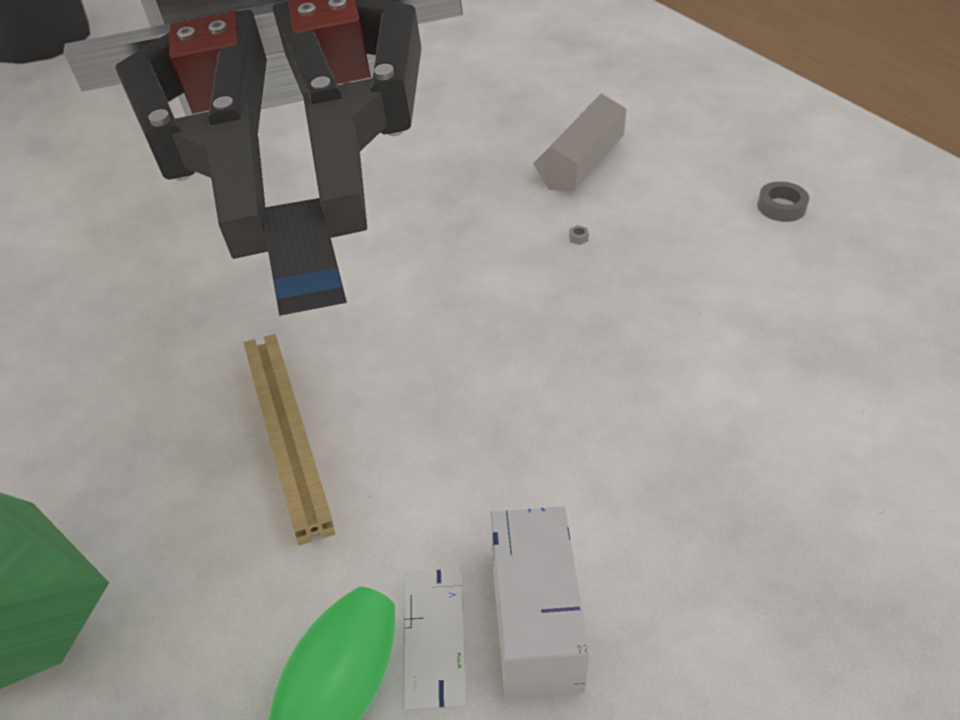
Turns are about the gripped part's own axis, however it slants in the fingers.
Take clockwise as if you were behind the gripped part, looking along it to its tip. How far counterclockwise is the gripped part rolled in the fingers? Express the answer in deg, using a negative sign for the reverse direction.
4.7
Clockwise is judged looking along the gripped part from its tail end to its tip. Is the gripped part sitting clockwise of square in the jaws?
No
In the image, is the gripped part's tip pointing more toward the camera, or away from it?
Toward
